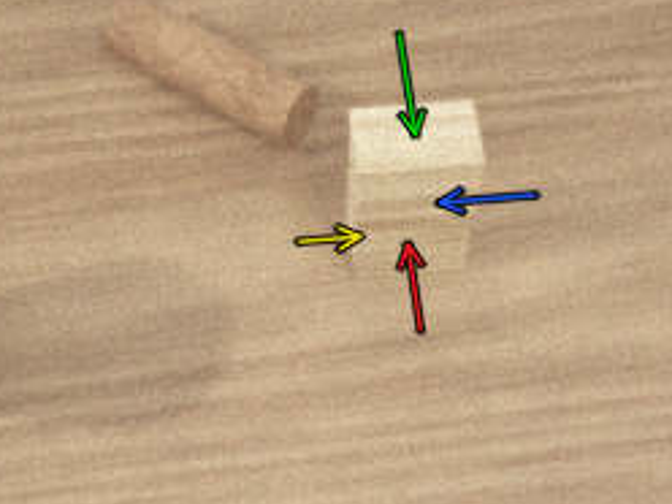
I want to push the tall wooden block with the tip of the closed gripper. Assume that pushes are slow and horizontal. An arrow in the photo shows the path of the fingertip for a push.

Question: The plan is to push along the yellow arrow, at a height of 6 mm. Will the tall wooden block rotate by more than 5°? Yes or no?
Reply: No
